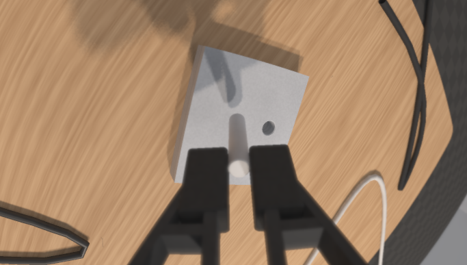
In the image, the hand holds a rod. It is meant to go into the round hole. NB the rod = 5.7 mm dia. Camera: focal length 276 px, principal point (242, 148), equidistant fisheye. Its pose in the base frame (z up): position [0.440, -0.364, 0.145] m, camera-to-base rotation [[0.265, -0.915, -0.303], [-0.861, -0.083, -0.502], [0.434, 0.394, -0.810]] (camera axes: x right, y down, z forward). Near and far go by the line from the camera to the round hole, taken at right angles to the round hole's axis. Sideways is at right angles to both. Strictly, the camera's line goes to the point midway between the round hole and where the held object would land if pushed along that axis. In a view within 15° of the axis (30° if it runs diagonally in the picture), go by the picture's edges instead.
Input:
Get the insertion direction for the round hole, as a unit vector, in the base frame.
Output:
[0.00, 0.00, -1.00]
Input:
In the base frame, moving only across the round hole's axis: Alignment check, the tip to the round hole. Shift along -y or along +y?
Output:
-y
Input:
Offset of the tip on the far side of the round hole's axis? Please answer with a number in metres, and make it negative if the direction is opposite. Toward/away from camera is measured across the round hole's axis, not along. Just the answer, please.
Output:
-0.018
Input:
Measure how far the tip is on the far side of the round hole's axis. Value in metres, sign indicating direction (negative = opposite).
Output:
-0.018
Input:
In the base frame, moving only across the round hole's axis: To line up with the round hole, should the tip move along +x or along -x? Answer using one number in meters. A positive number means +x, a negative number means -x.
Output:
-0.003
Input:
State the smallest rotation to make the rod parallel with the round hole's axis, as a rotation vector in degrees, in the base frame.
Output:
[21, 11, 0]
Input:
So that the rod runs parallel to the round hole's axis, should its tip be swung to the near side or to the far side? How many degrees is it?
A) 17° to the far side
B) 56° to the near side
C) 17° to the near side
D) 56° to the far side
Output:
C
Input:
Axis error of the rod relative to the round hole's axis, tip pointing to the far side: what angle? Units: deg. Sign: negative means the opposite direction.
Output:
+17
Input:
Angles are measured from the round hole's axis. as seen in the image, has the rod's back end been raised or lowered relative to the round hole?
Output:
it's been lowered.
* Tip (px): (237, 120)
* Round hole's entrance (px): (269, 128)
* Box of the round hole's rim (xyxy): [262, 121, 275, 134]
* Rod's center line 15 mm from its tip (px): (237, 141)
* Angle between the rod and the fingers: 7°
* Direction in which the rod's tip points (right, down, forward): [-0.03, -0.50, 0.87]
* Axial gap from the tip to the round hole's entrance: 0.006 m
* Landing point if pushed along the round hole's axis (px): (229, 115)
